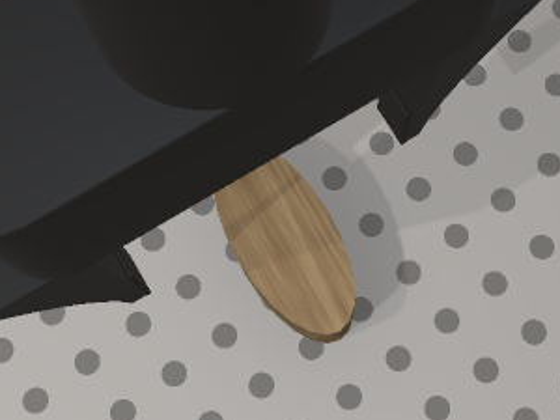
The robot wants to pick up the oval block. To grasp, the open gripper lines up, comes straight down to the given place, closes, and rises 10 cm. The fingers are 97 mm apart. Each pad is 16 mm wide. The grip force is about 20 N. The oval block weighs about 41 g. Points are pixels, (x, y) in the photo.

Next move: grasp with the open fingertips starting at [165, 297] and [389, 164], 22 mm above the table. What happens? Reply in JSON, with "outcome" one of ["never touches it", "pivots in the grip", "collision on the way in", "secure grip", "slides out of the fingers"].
{"outcome": "secure grip"}
